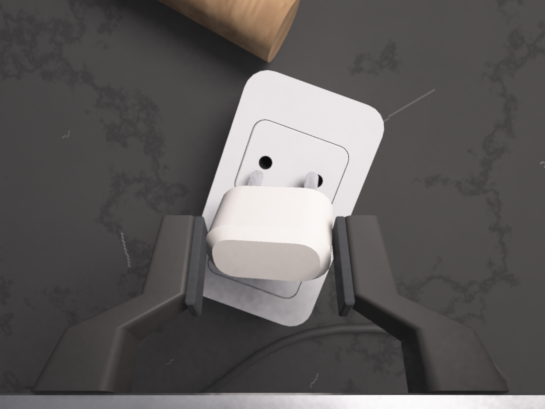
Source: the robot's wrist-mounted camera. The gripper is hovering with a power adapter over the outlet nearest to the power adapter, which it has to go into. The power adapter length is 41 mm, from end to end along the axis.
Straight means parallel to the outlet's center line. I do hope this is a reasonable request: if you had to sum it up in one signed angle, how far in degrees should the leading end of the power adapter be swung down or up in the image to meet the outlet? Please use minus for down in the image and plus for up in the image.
-28°
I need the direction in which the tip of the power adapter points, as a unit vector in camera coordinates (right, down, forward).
[0.15, -0.62, 0.77]
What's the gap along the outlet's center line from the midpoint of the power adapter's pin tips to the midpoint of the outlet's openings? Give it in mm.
Hard to tell when looking along the axis: probably 0 to 13 mm. A side view would settle it.
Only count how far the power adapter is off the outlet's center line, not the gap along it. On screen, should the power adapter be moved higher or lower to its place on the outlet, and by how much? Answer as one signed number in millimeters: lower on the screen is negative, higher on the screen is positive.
+0.9 mm
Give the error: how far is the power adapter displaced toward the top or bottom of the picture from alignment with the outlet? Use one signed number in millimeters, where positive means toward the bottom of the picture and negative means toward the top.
+0.9 mm
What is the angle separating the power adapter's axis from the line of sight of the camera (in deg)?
35
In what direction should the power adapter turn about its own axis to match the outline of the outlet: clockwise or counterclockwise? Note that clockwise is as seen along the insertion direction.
clockwise
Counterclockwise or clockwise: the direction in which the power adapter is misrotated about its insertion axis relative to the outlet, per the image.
counterclockwise
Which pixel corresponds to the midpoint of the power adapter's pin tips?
(284, 175)
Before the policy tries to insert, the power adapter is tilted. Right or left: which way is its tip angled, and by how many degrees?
Right, 6 degrees
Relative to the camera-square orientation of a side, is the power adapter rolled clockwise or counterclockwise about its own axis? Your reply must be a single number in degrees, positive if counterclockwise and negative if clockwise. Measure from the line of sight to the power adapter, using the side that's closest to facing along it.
13
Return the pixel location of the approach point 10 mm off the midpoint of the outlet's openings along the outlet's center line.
(290, 174)
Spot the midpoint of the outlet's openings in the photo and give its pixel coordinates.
(290, 171)
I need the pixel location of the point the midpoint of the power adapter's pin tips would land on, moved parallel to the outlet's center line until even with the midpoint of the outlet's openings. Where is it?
(284, 174)
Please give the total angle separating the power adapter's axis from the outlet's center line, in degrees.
29
